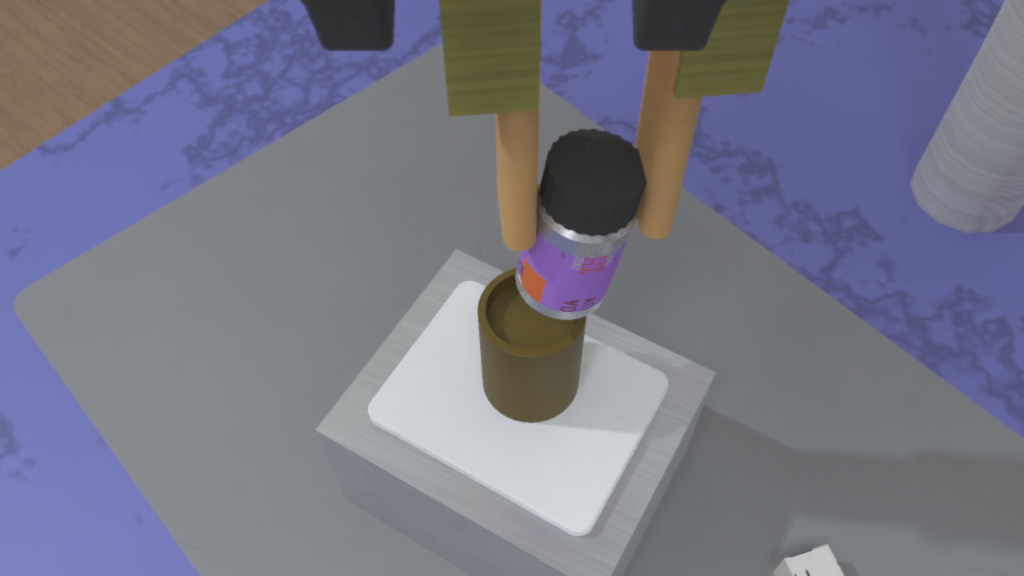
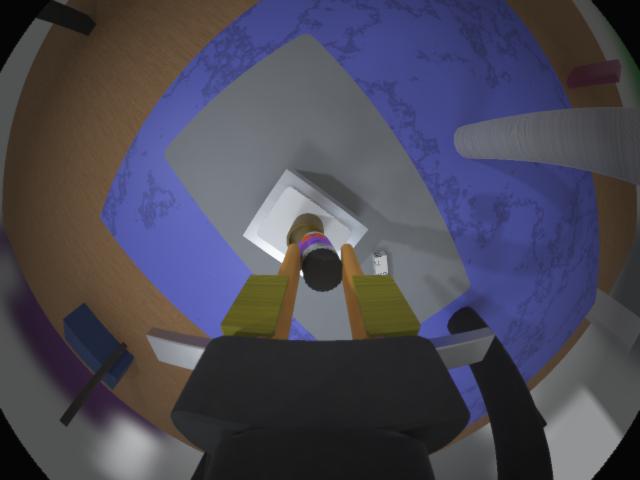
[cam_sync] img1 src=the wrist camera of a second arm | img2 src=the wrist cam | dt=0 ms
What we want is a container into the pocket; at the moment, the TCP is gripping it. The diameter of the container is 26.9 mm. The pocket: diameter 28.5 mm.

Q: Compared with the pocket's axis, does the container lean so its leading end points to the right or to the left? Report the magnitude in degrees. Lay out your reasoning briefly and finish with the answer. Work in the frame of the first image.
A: Leading end at (559, 284)
50 mm back along its center line: (597, 168)
If it were straight, that would be at (567, 169)
The difference has a component of 29.8 px to the right
At about 4.06 px/mm, that's 29.8 / 4.06 = 7.3 mm
Its back end leans asin(7.3 / 50) = 8° that way, so its leading end points to the left
So: left, 8°
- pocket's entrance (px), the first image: (532, 309)
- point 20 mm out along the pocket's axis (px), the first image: (532, 271)
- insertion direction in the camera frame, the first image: [0.01, 0.56, 0.83]
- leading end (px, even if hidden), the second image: (313, 246)
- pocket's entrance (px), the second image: (305, 241)
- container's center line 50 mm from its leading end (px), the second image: (323, 273)
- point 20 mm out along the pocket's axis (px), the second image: (303, 249)
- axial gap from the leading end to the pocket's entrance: 12.5 mm
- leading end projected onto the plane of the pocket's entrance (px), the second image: (314, 242)
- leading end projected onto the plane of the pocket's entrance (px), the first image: (558, 308)
